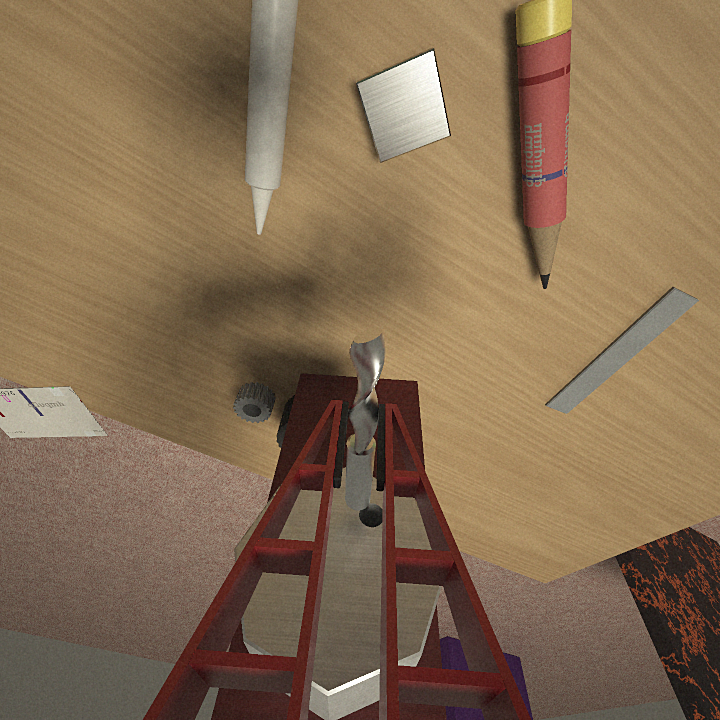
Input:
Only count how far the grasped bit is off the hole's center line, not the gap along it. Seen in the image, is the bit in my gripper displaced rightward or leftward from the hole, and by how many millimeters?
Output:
Leftward, 5 mm
